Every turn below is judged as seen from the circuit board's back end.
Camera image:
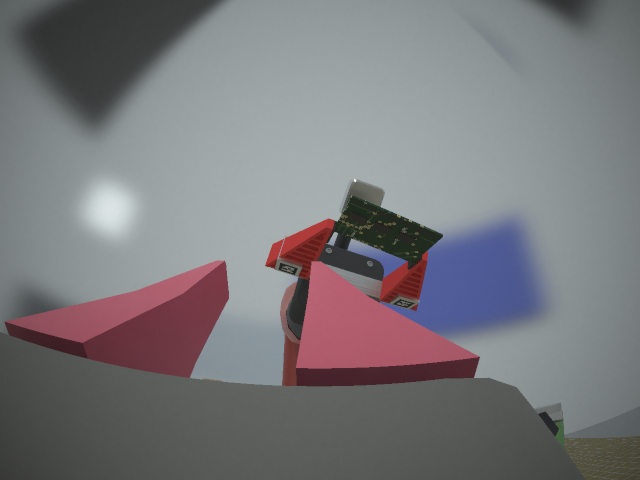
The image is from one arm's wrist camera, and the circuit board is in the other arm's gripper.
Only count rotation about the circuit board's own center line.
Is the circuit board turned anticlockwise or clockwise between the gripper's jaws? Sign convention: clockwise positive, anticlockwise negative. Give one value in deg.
-4
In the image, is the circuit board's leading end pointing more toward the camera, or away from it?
Toward
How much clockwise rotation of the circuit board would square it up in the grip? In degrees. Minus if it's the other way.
4
